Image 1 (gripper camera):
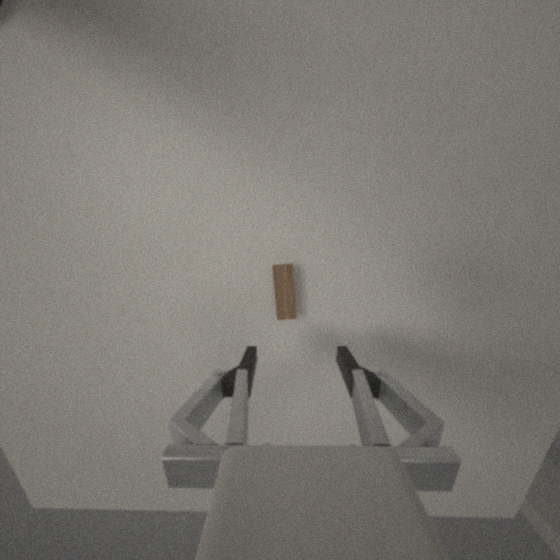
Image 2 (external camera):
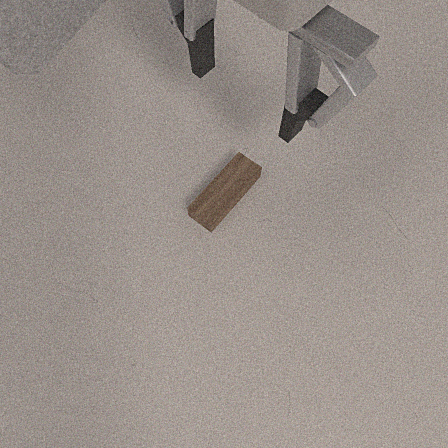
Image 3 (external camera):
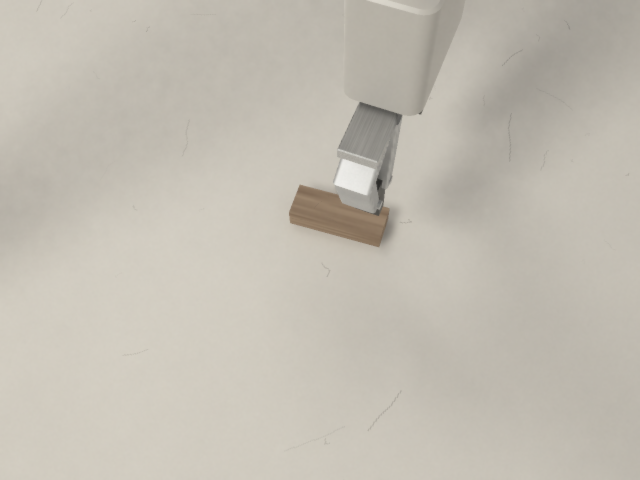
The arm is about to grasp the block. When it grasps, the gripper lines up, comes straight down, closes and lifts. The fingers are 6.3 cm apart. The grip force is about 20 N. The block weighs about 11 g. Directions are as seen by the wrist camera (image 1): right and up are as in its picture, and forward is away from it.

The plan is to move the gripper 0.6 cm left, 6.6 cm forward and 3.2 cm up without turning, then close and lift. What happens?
It's held firmly, and lifts cleanly.
